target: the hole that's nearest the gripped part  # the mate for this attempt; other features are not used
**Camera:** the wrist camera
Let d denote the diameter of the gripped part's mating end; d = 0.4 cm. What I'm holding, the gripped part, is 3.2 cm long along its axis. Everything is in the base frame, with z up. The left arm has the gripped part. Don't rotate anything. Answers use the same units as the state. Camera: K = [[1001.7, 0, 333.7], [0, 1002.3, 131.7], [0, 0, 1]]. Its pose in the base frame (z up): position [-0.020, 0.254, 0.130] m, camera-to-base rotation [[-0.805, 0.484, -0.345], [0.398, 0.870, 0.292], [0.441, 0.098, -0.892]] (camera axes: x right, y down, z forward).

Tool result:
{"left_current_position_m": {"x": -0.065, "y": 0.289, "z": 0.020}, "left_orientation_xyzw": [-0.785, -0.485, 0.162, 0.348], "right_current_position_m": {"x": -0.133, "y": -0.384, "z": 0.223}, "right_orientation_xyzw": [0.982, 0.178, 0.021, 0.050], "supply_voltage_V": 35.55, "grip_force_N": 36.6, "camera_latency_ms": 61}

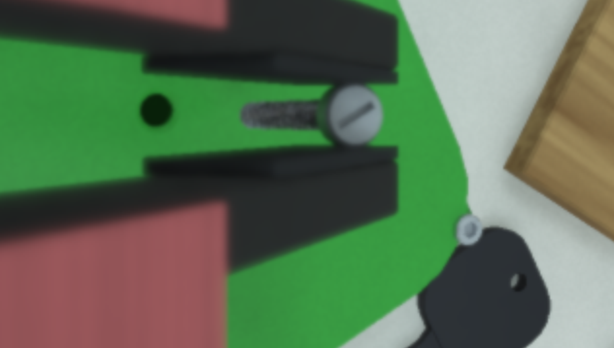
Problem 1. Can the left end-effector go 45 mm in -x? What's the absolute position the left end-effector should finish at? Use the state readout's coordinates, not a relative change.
{"x": -0.110, "y": 0.289, "z": 0.020}
